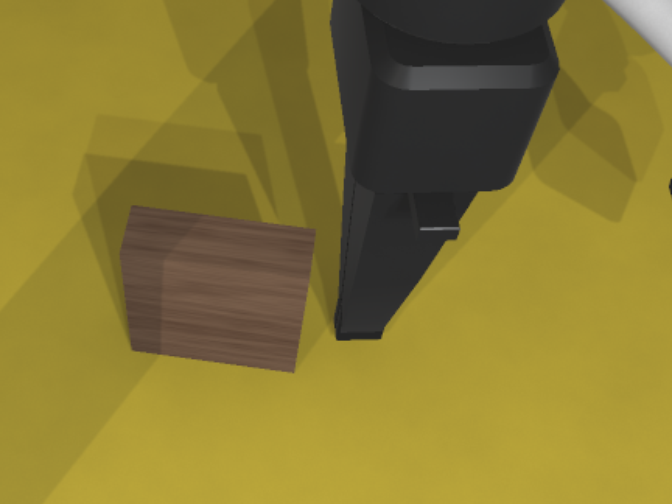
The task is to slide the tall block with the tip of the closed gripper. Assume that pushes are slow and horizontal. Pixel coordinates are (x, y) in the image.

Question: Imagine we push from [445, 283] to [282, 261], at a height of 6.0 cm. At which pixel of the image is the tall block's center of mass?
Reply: [217, 294]

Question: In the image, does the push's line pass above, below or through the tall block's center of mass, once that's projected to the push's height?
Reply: Through it

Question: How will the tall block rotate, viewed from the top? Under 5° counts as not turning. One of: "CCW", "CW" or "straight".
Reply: straight
